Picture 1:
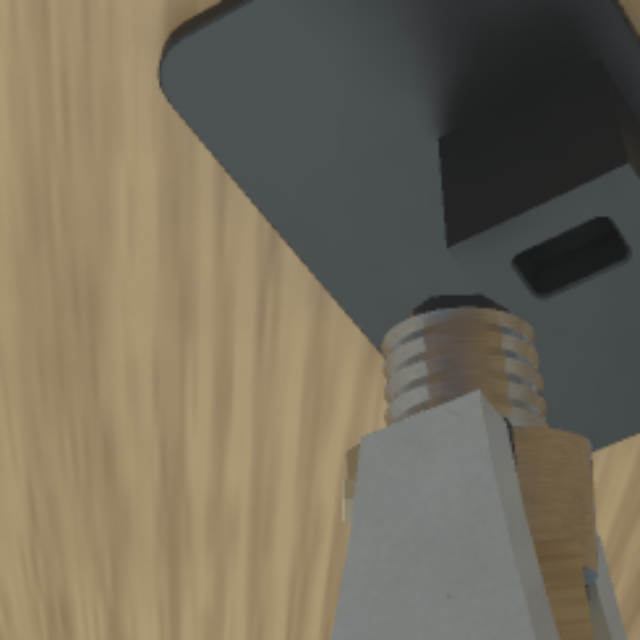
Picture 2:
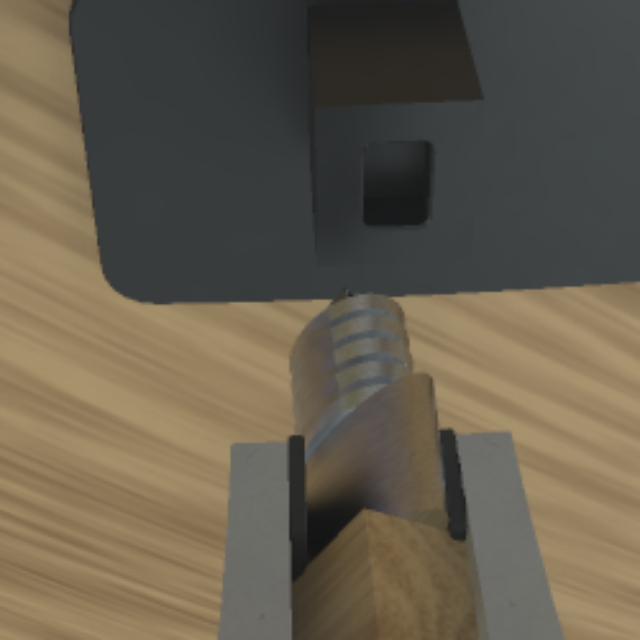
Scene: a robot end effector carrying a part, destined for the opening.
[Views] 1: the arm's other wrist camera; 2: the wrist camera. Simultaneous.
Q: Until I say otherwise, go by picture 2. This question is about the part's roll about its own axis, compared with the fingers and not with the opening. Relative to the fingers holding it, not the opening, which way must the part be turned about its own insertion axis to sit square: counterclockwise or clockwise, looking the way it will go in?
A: Counterclockwise
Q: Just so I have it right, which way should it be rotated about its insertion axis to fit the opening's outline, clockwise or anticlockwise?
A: Anticlockwise
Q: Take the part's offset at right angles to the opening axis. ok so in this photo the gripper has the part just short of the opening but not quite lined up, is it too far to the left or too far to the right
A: too far to the left
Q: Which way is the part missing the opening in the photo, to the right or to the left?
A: It's missing it to the left.
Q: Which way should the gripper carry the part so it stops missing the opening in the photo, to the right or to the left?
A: It should carry it to the right.
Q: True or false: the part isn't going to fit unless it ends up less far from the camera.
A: True
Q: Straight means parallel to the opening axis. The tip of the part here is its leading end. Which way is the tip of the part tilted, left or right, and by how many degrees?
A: Left, 2 degrees
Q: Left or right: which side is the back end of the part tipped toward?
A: Right
